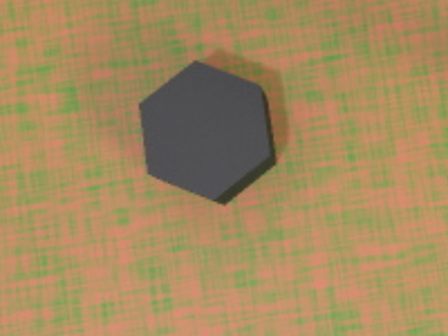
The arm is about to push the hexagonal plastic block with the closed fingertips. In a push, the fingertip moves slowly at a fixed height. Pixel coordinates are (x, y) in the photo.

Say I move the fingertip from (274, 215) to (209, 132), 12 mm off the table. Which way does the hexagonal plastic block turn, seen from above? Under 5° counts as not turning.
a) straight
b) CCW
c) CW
a
